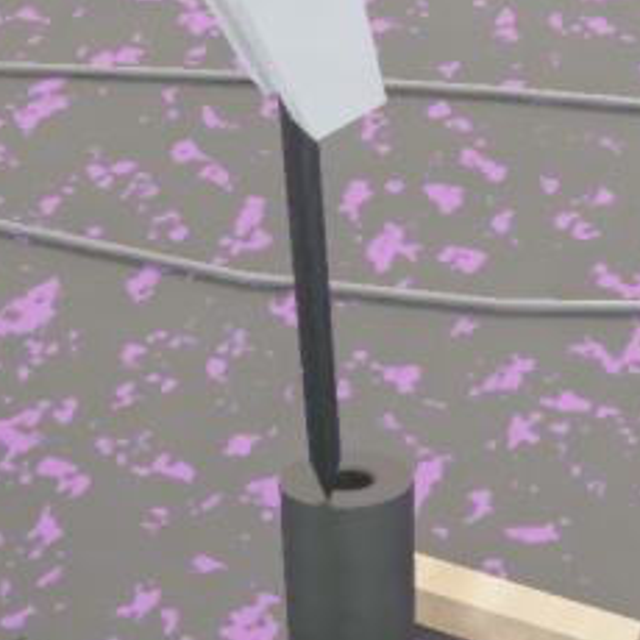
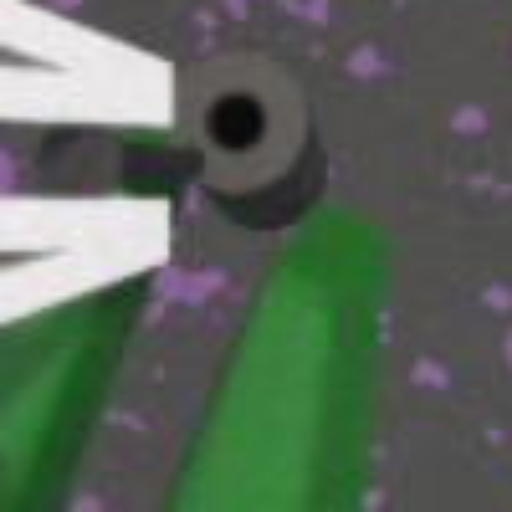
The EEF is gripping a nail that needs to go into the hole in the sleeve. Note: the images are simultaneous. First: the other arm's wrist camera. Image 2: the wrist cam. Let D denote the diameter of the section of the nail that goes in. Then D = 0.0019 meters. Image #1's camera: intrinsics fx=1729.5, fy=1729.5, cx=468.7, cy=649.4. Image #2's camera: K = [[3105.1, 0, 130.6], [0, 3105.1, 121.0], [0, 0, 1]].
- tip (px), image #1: (328, 497)
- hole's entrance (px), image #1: (346, 478)
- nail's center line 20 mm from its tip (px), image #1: (303, 176)
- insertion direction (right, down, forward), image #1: [0.00, 0.86, 0.50]
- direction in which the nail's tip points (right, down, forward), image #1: [0.02, 0.79, 0.62]
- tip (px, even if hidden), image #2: (198, 162)
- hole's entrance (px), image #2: (235, 121)
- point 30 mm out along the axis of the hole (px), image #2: (183, 38)
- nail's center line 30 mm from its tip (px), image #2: (92, 160)
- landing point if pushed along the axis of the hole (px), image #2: (198, 162)
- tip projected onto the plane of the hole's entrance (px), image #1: (328, 500)
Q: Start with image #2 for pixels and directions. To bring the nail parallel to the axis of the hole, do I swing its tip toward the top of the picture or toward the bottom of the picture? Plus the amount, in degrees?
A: down, 7°
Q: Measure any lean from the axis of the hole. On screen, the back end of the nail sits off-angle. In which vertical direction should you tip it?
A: Up
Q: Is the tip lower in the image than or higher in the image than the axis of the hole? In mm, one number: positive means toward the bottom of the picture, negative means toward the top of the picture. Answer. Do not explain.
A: 2
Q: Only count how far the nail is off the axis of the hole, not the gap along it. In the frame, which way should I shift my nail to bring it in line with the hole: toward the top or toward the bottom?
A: top
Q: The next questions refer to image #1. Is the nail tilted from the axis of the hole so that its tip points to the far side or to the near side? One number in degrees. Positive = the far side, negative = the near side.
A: 8
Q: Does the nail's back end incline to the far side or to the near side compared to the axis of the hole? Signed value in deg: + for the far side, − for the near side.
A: -8
